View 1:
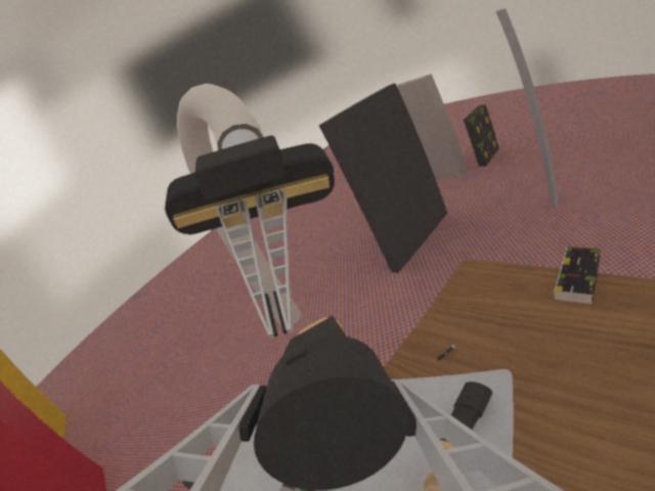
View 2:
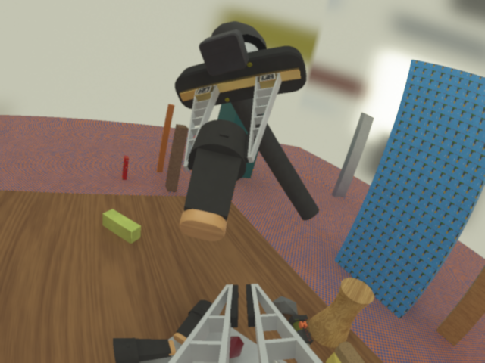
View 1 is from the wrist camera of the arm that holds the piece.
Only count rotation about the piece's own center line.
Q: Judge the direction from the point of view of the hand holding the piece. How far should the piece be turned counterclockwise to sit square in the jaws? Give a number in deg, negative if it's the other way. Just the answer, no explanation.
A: -29
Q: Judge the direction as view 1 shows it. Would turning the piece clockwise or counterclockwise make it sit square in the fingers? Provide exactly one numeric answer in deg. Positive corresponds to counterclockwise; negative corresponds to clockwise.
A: -29
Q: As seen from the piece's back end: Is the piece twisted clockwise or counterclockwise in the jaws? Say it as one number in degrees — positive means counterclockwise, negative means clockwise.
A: +29
